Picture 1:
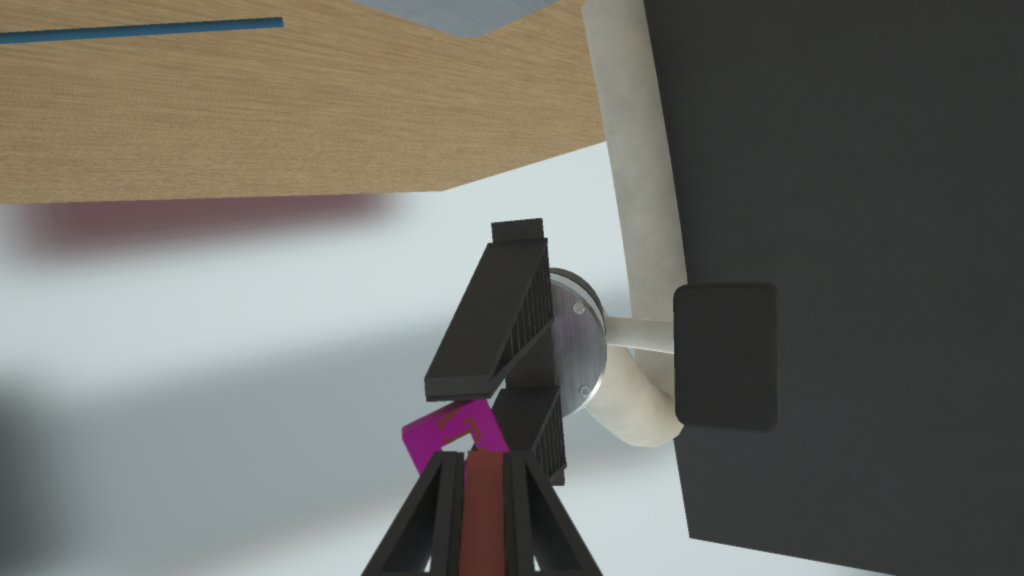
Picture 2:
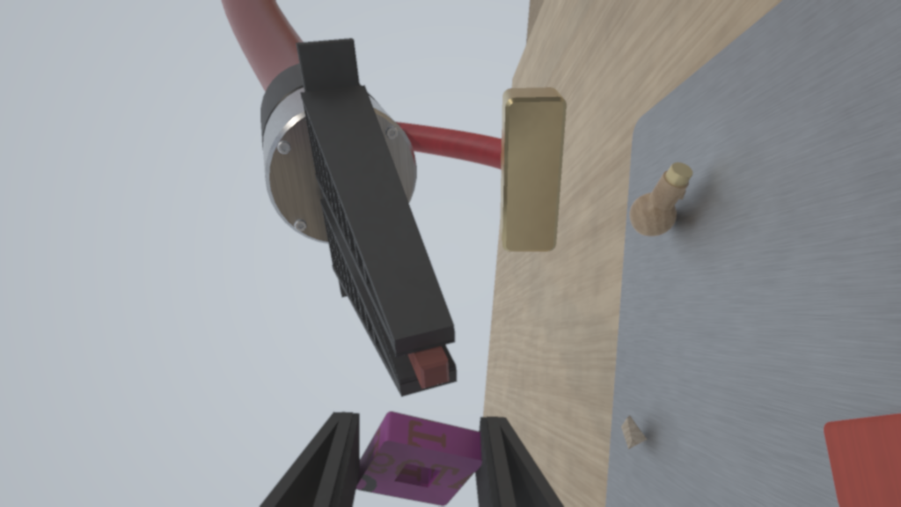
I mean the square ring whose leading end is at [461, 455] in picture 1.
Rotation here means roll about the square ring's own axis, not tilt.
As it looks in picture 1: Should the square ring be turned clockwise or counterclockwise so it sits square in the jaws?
Clockwise
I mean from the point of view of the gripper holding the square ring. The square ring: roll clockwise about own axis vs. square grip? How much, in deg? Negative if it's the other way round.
19
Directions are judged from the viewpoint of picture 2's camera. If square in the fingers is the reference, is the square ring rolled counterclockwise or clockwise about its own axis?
Clockwise
